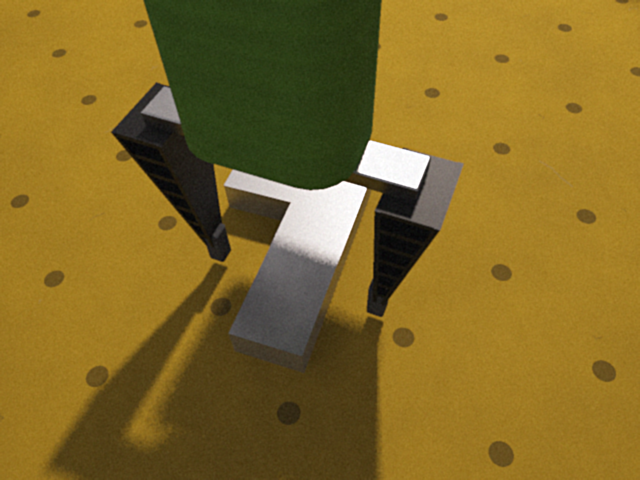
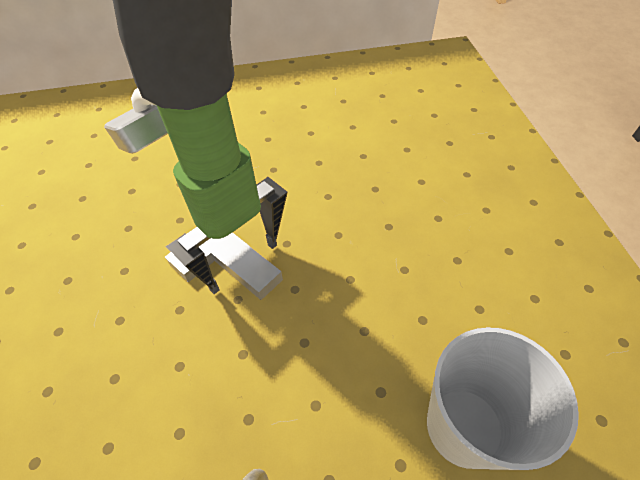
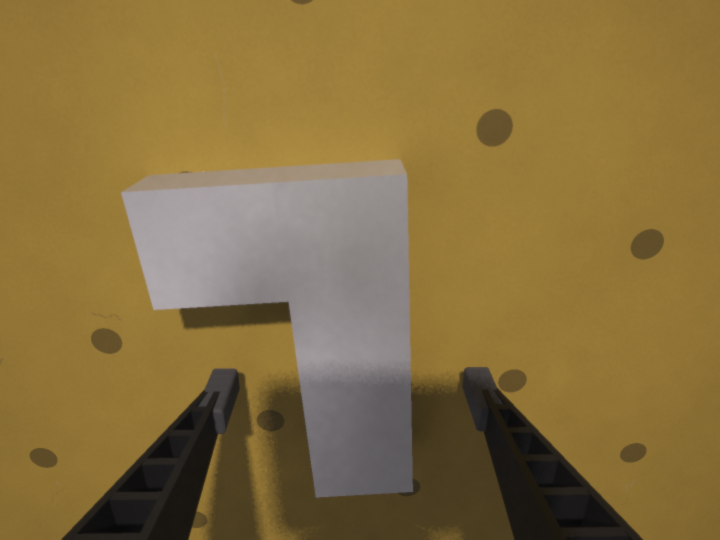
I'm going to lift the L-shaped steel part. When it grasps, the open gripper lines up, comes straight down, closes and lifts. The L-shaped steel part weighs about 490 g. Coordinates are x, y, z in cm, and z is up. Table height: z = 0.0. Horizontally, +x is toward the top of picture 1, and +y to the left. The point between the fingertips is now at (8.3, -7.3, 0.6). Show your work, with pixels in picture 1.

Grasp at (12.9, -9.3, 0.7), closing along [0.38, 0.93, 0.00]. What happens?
Open fingertips: (277, 176) and (407, 214)
Their height above the table: 0.7 cm
Way in: a finger hits the L-shaped steel part at (272, 169).
Answer: A finger hits the L-shaped steel part on the way in.
